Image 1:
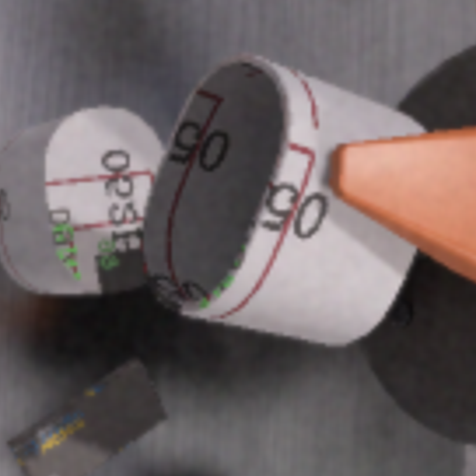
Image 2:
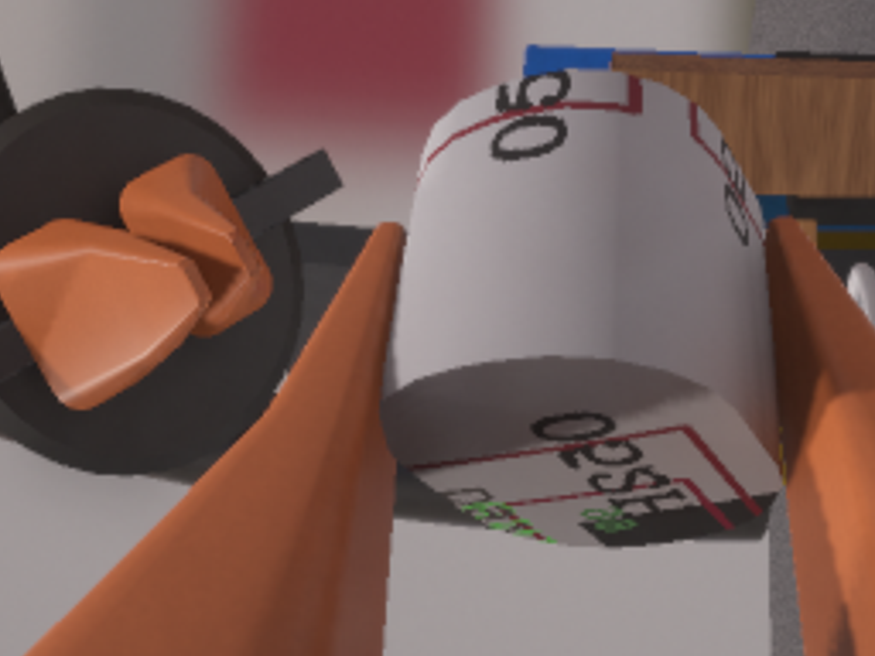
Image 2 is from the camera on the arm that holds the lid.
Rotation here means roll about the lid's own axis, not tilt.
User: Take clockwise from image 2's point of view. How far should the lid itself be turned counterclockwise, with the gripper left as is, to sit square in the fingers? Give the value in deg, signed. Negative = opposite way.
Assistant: -26

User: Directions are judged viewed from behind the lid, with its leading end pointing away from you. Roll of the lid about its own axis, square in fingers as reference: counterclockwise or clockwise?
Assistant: Counterclockwise

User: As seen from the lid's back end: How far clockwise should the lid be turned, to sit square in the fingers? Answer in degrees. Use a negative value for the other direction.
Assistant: 26
